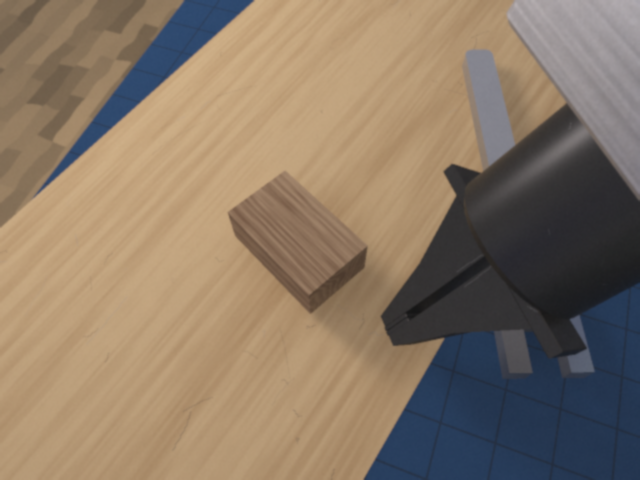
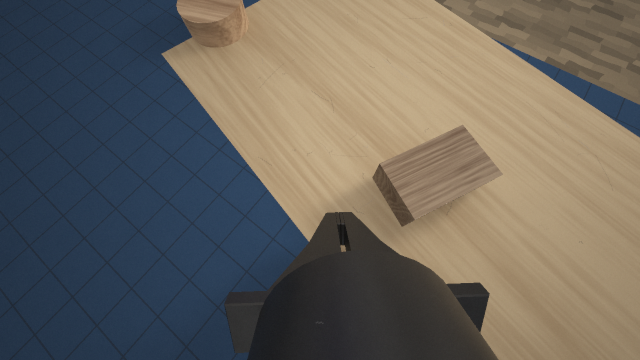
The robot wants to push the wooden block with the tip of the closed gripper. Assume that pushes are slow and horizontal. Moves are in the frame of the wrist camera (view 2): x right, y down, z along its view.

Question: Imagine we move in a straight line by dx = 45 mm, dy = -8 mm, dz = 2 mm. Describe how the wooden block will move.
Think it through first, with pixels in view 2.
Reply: The push goes from [338, 222] to [410, 208].
In view 2, it goes mostly right.
The center of mass is at [432, 176].
The push's line passes below the center of mass.
Pushing right, below the center of mass, turns it counterclockwise.
Answer: It slides, and turns counterclockwise by about 10° (seen from above).

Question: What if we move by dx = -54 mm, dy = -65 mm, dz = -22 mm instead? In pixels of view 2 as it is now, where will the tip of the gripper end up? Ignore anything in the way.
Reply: [240, 106]

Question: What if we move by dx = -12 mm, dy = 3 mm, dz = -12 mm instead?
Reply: [319, 230]
